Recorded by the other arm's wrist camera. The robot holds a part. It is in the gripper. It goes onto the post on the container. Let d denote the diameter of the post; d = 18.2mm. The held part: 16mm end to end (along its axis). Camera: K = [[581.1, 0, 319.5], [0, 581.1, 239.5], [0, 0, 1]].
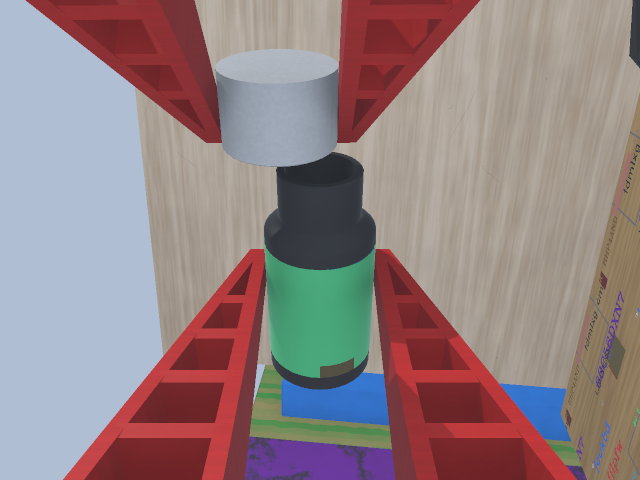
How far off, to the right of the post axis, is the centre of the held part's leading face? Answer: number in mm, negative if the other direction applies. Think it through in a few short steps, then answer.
Leading end at (280, 143), post at (319, 167)
Gap along the axis ≈ 5.6 mm
Pushed straight on, it lands at (281, 168)
Its miss has a component of 38.9 px to the left
Scale that way ≈ 4.85 px/mm
Offset = 38.9 / 4.85 = 8.0 mm
Answer: -8.0
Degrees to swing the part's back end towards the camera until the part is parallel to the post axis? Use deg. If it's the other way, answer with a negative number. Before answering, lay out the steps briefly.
If it were straight, the part would be seen about 67° from end-on
It's seen about 67° from end-on
Its back end leans 67 - 67 = 0°
Answer: 0
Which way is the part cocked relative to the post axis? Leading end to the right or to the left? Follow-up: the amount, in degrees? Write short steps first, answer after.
Leading end at (280, 143)
10 mm back along its center line: (278, 94)
If it were straight, that would be at (278, 94)
The difference has a component of 0.1 px to the right
At about 5.22 px/mm, that's 0.1 / 5.22 = 0.0 mm
Its back end leans asin(0.0 / 10) = 0° that way
Answer: 0°
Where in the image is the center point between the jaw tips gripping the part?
(281, 133)
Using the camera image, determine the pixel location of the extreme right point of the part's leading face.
(336, 142)
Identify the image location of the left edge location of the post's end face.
(276, 168)
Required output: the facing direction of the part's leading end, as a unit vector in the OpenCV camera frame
[0.00, 0.84, 0.53]
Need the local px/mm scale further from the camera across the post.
2.1
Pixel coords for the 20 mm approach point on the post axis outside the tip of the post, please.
(319, 71)
